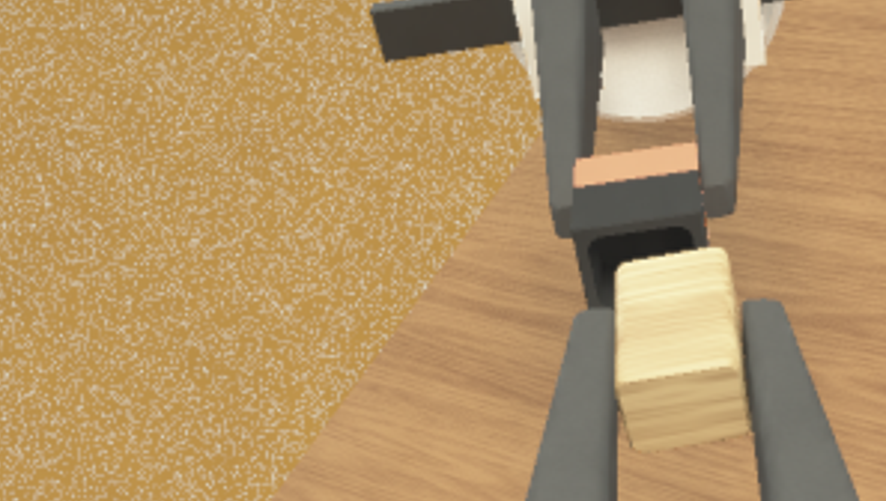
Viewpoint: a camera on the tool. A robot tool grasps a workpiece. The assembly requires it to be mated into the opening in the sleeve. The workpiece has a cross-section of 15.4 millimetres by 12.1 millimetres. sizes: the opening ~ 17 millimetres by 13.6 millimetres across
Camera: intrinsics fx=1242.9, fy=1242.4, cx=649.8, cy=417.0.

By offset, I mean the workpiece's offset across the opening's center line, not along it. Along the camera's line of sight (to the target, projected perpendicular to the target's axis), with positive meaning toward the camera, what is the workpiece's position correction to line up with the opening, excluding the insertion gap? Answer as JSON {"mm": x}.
{"mm": -12.6}

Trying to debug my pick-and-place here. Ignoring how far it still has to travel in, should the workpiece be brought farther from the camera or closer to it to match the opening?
Farther

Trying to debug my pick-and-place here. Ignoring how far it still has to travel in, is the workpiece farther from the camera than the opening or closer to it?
Closer

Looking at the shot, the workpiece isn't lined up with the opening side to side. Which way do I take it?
Left

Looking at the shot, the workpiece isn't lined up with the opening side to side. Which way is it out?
Right

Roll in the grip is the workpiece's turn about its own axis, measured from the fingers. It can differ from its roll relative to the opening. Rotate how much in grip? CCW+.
-7.9°

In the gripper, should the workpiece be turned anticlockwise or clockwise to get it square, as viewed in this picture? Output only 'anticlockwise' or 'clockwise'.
clockwise
